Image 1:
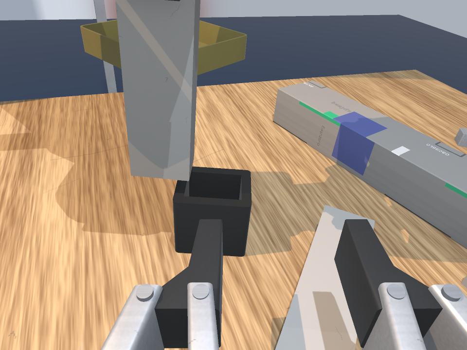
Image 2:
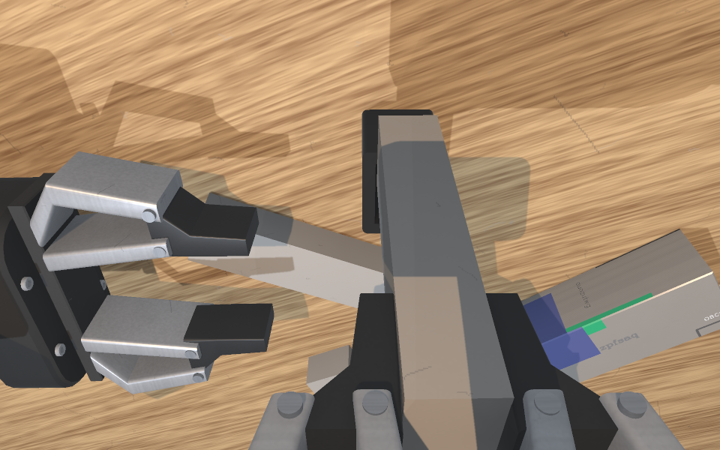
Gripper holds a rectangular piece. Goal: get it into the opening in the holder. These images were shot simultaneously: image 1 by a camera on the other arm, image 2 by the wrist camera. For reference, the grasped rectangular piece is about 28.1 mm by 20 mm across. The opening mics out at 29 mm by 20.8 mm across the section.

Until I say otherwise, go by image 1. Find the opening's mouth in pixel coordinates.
[214, 185]
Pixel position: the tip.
[163, 166]
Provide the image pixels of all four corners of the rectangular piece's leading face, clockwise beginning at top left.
[140, 153], [193, 158], [189, 181], [130, 175]
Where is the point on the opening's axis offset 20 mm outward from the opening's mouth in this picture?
[215, 153]
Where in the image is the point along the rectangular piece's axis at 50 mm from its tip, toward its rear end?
[162, 70]
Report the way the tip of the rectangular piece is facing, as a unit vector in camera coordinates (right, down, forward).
[-0.10, 0.81, 0.58]
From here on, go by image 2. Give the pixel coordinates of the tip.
[405, 151]
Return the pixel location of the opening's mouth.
[401, 195]
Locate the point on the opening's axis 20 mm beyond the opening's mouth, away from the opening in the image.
[404, 225]
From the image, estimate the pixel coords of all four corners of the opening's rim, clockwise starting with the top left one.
[375, 164], [429, 163], [424, 223], [374, 223]
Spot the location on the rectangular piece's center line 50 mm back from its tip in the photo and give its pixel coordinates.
[420, 244]
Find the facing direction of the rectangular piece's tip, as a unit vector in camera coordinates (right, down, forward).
[-0.02, -0.64, 0.77]
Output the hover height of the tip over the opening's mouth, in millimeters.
10 mm
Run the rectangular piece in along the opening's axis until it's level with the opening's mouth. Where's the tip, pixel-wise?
[403, 137]
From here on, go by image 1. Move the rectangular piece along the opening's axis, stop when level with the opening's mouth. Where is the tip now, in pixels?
[164, 181]
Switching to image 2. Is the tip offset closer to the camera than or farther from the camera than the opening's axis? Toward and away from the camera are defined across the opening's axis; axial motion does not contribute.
Closer
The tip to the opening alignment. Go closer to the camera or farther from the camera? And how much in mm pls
Farther, 26 mm
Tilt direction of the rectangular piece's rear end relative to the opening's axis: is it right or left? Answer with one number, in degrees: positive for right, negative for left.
1
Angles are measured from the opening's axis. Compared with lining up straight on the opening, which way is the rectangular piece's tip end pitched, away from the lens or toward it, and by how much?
Toward the lens, 2°
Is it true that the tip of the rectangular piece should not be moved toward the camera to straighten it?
Yes
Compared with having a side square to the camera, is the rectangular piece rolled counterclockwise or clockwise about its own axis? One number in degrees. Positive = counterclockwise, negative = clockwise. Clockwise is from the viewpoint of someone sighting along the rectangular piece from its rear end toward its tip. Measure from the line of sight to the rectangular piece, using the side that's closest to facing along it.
-11
